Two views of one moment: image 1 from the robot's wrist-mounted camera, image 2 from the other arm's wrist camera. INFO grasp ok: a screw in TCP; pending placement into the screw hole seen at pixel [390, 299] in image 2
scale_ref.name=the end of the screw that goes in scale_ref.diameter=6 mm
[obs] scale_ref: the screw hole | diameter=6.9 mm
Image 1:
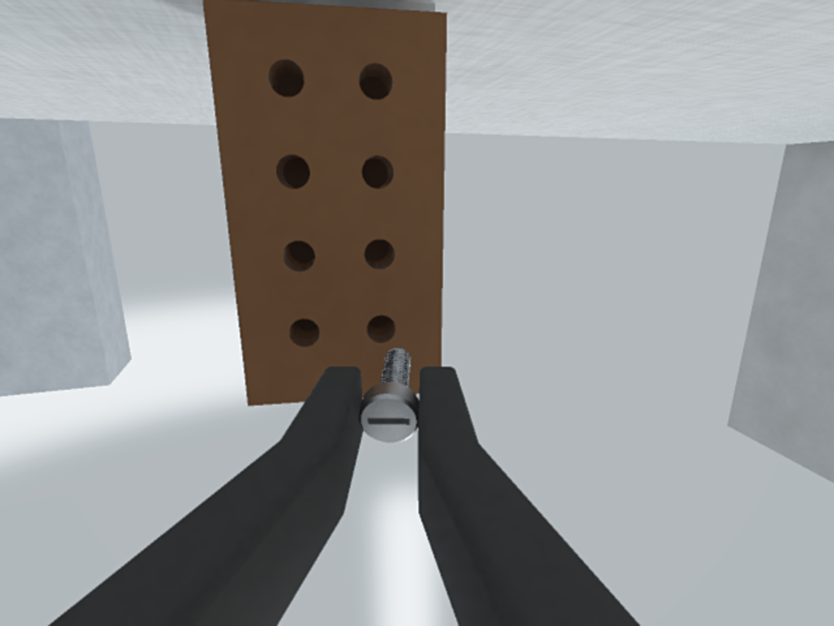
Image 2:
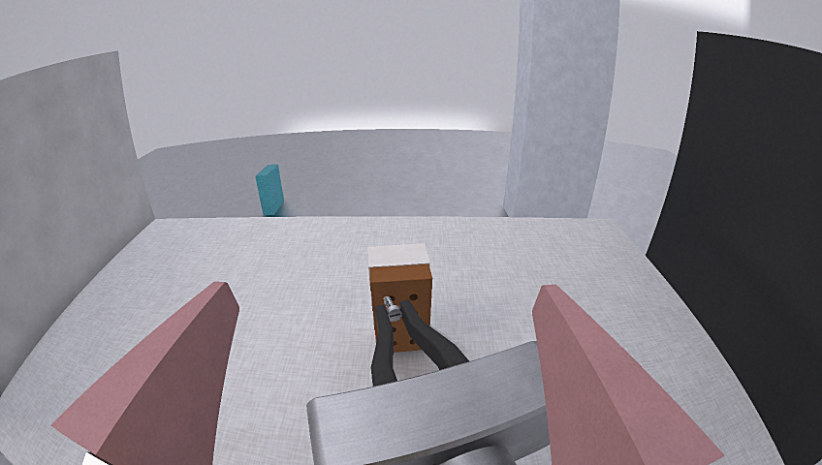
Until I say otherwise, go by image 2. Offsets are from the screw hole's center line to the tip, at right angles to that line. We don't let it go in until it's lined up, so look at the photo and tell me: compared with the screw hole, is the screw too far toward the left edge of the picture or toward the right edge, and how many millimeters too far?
Toward the left edge, 3.1 mm
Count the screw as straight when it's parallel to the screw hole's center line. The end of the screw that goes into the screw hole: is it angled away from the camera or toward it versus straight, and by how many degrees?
Away from the camera, 10°
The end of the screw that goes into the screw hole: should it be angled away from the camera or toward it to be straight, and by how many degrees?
Toward the camera, 10°
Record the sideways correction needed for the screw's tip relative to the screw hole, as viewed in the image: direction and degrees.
Right, 12°
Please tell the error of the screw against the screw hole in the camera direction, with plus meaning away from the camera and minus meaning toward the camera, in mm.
-5.4 mm
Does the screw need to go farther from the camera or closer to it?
Farther from the camera, by 5.4 mm.
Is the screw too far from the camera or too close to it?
Too close to the camera, by 5.4 mm.
